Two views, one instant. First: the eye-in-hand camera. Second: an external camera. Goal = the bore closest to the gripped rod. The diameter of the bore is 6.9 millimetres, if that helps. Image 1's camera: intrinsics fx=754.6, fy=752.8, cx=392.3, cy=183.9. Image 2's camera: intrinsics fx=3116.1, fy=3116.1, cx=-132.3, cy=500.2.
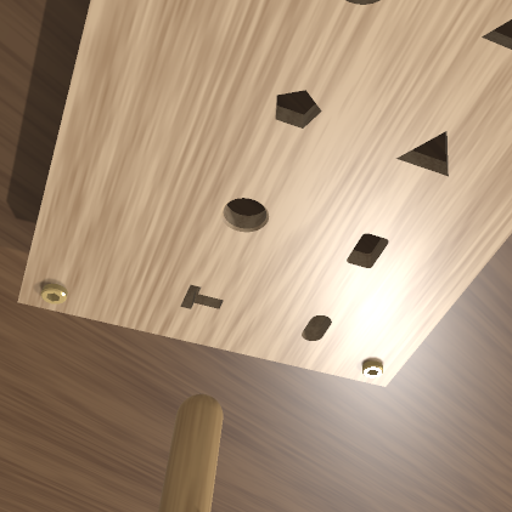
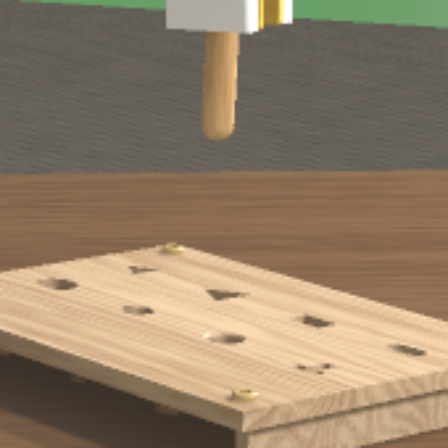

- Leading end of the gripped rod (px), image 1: [202, 397]
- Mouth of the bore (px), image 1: [244, 215]
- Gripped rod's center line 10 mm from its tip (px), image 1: [190, 474]
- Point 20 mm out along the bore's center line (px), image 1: [231, 313]
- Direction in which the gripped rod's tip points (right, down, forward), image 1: [-0.05, -0.67, 0.74]
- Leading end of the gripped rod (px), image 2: [216, 139]
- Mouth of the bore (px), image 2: [224, 338]
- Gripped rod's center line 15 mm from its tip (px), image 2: [221, 53]
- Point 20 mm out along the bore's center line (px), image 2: [230, 227]
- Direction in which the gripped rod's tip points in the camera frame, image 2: [-0.02, 0.95, 0.31]
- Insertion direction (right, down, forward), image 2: [-0.02, 0.95, 0.31]
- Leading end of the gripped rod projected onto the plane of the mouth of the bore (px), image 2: [205, 337]
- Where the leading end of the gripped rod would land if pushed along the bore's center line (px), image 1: [233, 202]
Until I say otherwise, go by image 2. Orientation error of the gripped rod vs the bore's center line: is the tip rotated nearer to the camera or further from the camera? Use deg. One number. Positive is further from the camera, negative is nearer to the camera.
0
